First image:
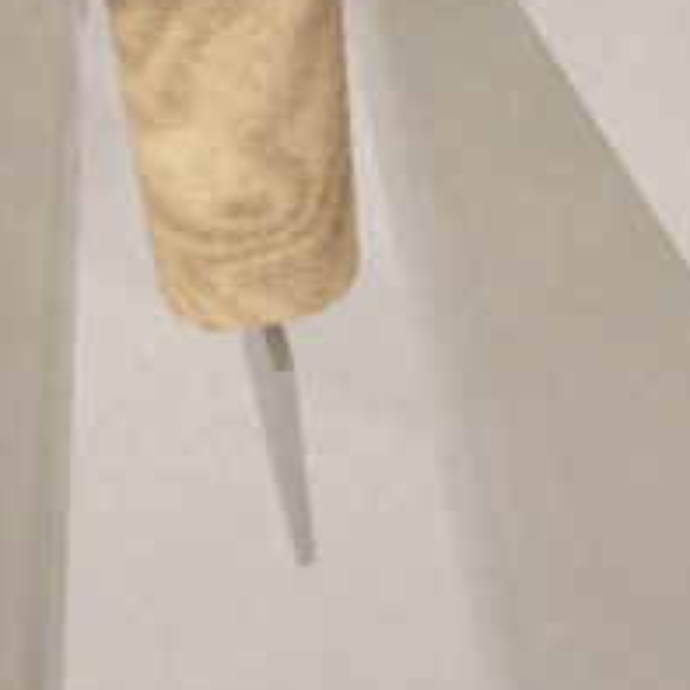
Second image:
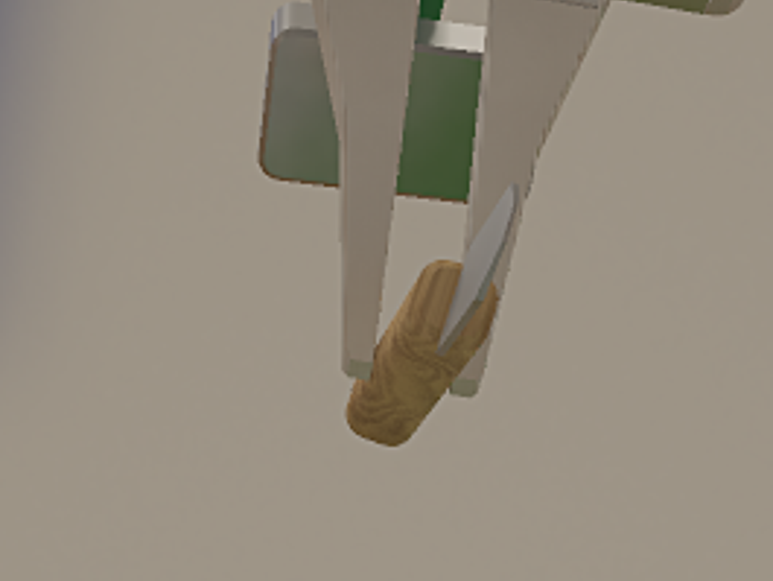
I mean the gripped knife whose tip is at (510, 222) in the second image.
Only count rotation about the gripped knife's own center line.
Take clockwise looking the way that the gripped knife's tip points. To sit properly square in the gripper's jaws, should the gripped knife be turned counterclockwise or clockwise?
Clockwise

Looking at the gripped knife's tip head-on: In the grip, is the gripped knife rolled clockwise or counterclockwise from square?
Clockwise
